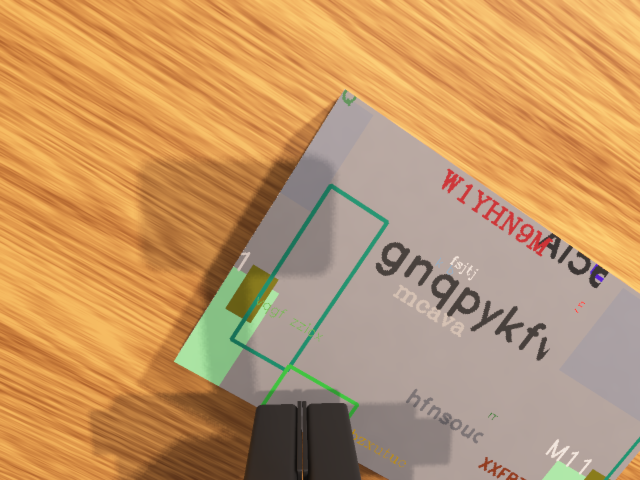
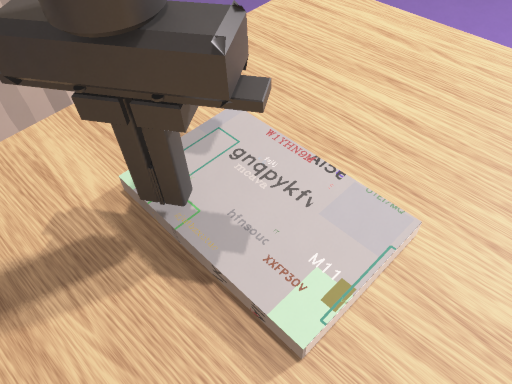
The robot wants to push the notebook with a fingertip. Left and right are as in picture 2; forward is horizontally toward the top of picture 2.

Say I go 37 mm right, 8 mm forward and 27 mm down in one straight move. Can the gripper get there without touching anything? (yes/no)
no
